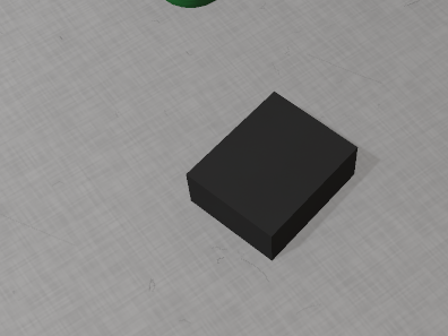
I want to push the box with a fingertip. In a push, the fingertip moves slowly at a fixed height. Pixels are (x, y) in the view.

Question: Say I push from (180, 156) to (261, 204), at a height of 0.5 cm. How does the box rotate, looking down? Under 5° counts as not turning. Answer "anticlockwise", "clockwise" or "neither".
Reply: anticlockwise
